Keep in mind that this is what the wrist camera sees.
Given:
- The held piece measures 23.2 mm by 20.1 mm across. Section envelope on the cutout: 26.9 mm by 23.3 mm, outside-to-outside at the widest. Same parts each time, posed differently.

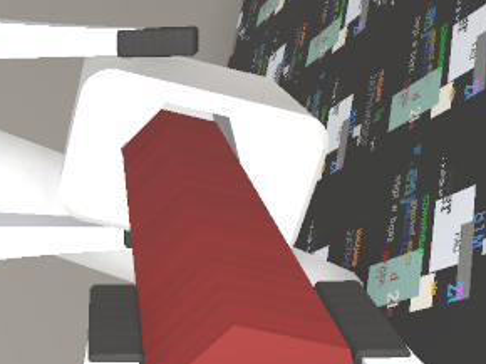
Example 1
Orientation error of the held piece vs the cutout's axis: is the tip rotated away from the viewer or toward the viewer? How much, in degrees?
0°

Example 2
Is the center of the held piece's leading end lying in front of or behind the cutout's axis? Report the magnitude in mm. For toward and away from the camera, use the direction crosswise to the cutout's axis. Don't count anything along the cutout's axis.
In front, 1 mm

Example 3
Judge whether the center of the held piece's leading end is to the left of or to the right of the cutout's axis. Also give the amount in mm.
Left, 1 mm

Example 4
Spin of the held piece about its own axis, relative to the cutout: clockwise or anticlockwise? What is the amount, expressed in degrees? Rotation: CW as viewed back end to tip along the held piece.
0°

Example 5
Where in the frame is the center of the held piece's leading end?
[175, 161]

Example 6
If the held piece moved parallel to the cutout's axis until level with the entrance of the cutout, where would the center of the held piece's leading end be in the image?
[175, 160]

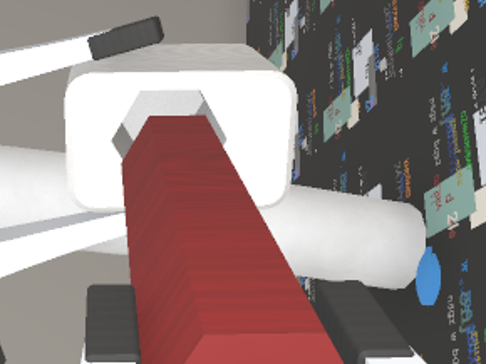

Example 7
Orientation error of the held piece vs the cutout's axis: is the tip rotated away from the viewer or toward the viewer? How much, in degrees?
0°

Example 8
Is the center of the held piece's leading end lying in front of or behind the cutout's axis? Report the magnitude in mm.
0 mm

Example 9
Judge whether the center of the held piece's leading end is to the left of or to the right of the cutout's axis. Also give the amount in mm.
0 mm

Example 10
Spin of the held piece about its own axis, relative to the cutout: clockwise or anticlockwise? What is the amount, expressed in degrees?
0°

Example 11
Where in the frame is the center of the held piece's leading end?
[176, 162]

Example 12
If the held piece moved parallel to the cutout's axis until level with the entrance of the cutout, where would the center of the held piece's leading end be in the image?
[169, 140]

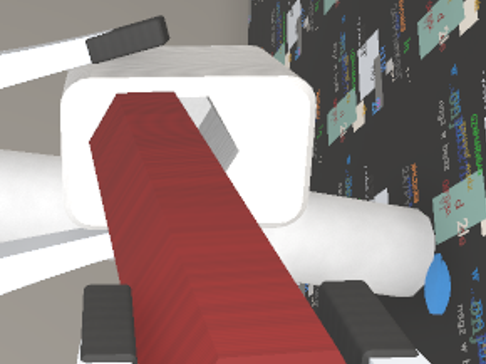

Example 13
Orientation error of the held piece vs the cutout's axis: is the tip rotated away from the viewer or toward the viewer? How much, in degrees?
Toward, 6°

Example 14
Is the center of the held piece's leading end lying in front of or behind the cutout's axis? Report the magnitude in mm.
In front, 5 mm

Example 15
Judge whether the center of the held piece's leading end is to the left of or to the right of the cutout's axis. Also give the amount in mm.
Left, 5 mm

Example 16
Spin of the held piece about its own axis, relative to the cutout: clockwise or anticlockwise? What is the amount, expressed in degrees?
0°

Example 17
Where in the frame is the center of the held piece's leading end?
[144, 139]

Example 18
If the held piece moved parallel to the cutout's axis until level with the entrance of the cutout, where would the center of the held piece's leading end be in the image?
[144, 136]

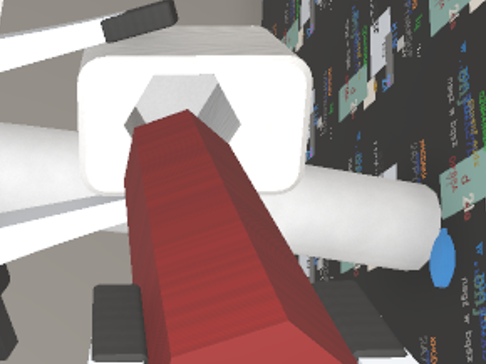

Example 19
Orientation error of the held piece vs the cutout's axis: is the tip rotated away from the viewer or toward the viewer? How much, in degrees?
Away, 1°

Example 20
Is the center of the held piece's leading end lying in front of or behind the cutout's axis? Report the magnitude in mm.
Behind, 2 mm

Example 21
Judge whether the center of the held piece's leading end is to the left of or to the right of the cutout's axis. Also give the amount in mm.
Left, 3 mm

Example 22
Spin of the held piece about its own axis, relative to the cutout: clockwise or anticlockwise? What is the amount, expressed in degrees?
Anticlockwise, 19°

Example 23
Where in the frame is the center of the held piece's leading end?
[176, 162]

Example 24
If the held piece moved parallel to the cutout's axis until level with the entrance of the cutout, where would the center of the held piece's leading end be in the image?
[170, 137]

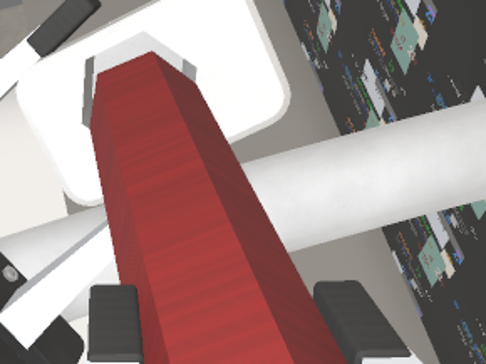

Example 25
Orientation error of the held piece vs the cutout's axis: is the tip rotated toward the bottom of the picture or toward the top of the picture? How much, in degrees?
Up, 15°

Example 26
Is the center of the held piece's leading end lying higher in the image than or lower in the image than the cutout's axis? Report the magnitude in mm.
Lower, 1 mm

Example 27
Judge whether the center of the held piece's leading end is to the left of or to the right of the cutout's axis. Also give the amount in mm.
Right, 1 mm

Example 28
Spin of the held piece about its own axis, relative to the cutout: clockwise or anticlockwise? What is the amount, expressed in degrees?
Clockwise, 4°

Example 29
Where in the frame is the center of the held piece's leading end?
[142, 105]

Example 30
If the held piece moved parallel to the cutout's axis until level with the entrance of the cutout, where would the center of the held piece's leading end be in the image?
[142, 100]

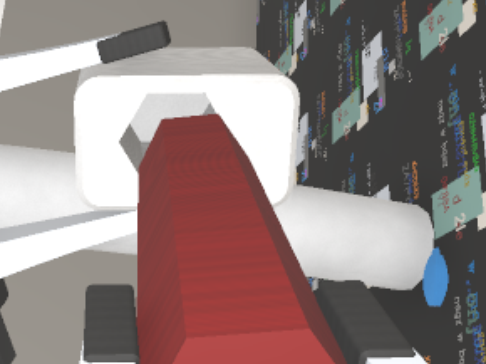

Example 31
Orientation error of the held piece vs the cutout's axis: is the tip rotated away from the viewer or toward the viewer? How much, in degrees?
Away, 1°

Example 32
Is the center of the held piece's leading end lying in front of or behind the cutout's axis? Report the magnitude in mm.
In front, 1 mm

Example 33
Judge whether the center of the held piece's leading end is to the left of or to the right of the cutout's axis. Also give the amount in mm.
Right, 2 mm

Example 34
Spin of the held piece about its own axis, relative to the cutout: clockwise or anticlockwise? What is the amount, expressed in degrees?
Anticlockwise, 5°

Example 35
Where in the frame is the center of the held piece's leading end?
[193, 163]

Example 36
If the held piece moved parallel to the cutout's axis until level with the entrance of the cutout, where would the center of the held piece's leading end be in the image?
[183, 134]

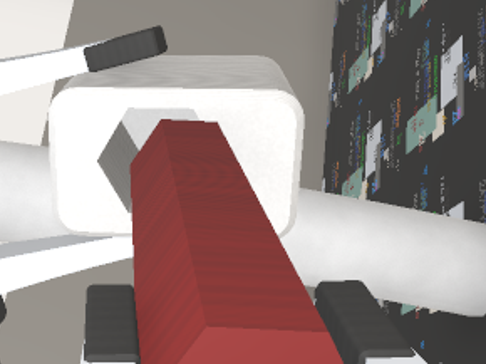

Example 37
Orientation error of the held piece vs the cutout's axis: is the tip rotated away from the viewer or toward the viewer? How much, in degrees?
Away, 2°

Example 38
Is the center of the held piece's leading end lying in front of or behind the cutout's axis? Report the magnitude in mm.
0 mm

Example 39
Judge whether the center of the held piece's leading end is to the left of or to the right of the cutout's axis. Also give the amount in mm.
Right, 5 mm

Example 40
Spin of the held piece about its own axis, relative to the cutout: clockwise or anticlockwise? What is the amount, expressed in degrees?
Clockwise, 3°

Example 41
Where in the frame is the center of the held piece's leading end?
[185, 167]

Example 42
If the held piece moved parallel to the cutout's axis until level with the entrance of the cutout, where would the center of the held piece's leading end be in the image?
[185, 165]

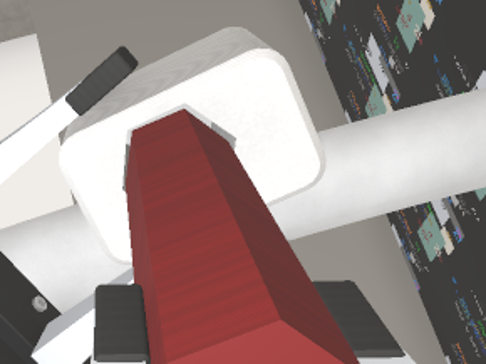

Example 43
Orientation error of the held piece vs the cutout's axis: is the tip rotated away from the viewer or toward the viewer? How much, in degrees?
Toward, 1°

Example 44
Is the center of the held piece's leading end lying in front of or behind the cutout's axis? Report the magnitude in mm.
In front, 2 mm

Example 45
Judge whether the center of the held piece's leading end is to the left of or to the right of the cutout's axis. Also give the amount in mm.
0 mm

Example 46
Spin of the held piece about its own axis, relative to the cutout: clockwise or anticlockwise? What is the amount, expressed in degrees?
Clockwise, 2°

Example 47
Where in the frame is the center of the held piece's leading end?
[176, 162]

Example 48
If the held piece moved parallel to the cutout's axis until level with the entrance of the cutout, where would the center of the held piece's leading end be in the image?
[174, 156]
